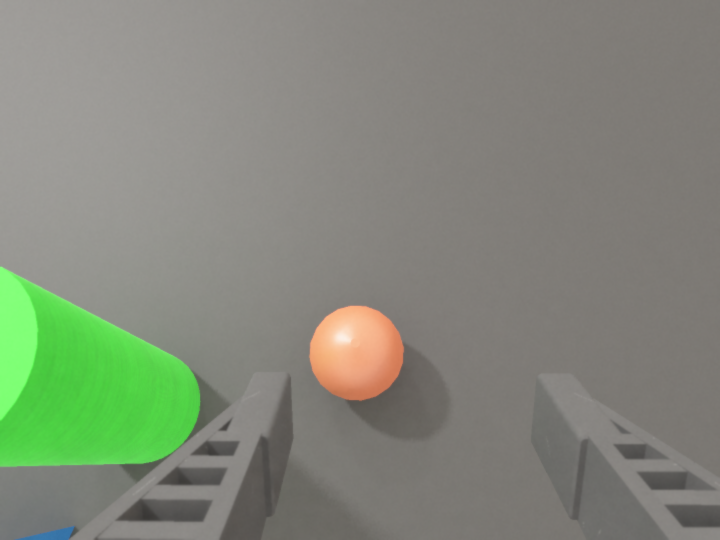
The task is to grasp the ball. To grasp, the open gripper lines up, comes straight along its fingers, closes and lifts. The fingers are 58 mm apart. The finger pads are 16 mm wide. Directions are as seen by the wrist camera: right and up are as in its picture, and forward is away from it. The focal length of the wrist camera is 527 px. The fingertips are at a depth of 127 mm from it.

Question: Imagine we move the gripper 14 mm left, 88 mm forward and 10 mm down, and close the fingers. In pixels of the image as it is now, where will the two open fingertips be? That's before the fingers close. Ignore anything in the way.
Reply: (286, 376) and (428, 376)

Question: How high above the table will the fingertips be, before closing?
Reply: 11 mm

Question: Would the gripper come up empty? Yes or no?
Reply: No

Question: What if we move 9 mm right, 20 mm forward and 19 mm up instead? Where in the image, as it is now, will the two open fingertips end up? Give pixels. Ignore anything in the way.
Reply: (334, 320) and (542, 321)

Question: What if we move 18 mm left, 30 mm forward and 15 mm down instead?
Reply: (244, 433) and (438, 434)

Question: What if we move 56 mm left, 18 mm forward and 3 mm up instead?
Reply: (97, 380) and (307, 381)

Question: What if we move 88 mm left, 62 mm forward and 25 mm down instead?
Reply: (71, 433) and (231, 434)

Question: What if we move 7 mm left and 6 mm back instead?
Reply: (256, 414) and (509, 416)

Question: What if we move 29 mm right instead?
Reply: (413, 407) and (655, 408)

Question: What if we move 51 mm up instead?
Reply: (292, 198) and (532, 197)

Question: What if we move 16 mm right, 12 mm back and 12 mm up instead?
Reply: (358, 365) and (624, 366)
